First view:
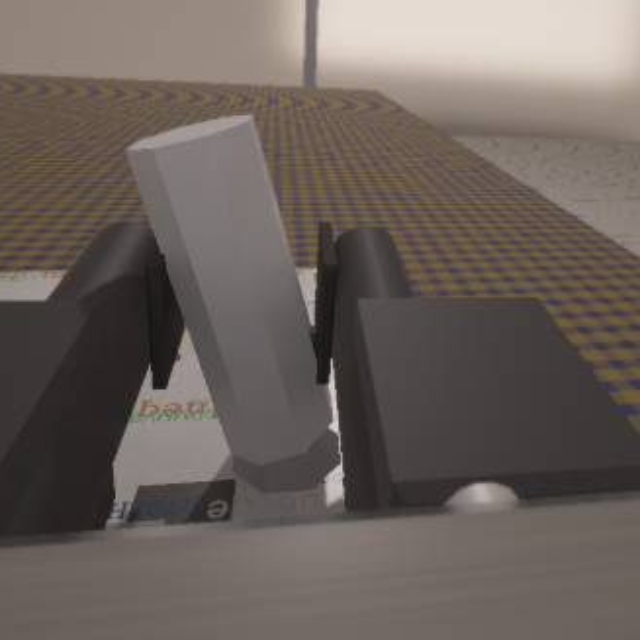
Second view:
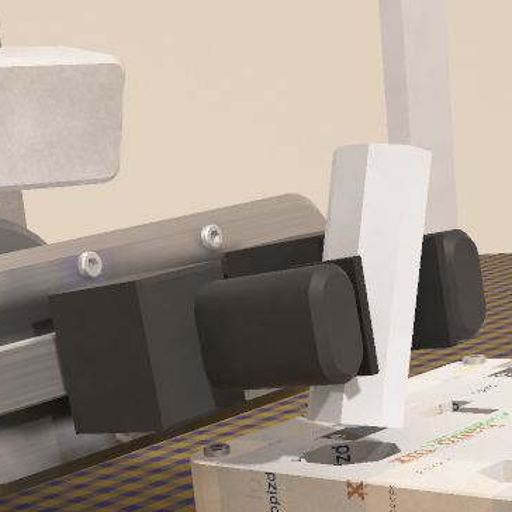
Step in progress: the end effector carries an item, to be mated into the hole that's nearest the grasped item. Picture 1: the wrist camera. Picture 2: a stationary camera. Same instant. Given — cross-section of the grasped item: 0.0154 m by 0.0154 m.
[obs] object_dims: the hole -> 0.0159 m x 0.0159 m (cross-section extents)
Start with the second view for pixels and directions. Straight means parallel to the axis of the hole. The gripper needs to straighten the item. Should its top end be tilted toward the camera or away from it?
toward

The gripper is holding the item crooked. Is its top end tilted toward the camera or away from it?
away

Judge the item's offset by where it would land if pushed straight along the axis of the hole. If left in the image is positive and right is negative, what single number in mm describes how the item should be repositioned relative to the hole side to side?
+0.8 mm

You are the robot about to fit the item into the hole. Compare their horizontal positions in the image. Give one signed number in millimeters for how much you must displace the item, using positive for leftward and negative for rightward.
+0.8 mm

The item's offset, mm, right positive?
0.8 mm

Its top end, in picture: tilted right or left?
right

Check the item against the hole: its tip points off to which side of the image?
Left

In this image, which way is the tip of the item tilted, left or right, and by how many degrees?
Left, 10 degrees
